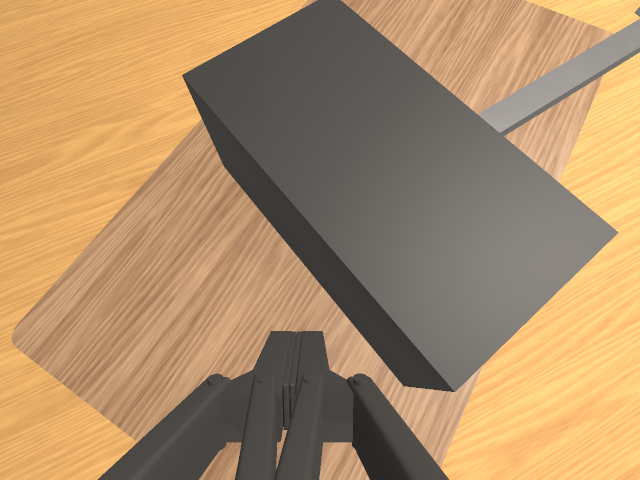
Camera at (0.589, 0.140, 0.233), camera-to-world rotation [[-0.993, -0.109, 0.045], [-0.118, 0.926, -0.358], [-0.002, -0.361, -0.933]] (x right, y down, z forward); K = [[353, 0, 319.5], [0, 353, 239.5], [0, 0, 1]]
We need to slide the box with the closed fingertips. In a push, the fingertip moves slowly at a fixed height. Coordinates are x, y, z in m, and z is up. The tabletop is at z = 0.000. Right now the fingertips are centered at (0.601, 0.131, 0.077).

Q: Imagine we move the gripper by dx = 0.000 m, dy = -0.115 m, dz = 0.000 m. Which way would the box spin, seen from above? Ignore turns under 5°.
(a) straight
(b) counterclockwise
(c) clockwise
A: c

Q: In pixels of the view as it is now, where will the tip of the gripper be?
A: (327, 127)

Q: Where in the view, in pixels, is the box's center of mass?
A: (367, 190)

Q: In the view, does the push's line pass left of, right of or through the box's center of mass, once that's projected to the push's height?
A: Left of it

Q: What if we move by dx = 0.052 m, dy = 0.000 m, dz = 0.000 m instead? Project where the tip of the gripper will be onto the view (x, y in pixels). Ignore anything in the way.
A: (177, 334)

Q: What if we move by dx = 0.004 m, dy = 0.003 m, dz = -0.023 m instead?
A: (290, 358)

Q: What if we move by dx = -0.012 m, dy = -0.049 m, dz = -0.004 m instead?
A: (337, 247)

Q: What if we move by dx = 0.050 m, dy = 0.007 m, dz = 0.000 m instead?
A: (177, 352)

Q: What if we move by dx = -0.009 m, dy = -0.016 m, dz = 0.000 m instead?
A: (323, 312)

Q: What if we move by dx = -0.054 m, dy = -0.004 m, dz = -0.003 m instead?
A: (423, 354)

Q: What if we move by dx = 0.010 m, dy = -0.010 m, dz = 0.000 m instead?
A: (276, 321)

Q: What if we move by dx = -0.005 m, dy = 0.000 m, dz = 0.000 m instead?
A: (307, 350)
